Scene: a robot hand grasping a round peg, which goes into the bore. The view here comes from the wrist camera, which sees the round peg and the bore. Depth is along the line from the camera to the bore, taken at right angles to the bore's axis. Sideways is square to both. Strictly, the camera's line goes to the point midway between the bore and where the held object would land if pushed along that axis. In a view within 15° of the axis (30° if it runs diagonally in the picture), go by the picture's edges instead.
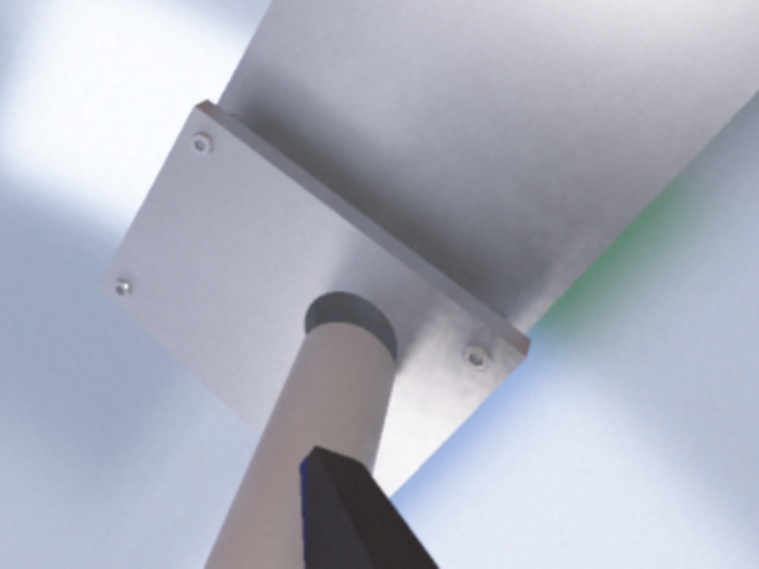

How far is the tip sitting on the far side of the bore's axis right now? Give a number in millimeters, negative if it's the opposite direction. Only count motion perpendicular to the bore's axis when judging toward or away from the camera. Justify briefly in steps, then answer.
Tip at (346, 365), bore at (349, 336)
Gap along the axis ≈ 2.6 mm
Pushed straight in, it lands at (350, 357)
Its miss has a component of 16.7 px to the far side
Scale that way ≈ 4.35 px/mm
Offset = 16.7 / 4.35 = 3.8 mm
So: +3.8

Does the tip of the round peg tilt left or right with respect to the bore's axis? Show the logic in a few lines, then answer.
Tip at (346, 365)
30 mm back along its center line: (307, 483)
If it were straight, that would be at (280, 469)
The difference has a component of 29.7 px right
At about 7.25 px/mm, that's 29.7 / 7.25 = 4.1 mm
Its tail end leans asin(4.1 / 30) = 8° that way, so its tip points left
So: Left

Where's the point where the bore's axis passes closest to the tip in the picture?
(344, 343)
